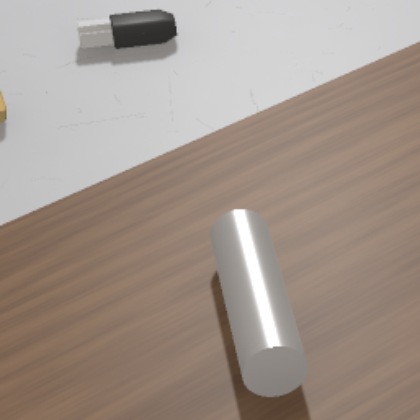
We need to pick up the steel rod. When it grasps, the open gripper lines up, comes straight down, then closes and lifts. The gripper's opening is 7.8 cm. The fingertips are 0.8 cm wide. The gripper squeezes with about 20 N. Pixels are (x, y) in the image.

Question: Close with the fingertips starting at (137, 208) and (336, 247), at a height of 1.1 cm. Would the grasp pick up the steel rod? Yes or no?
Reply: No
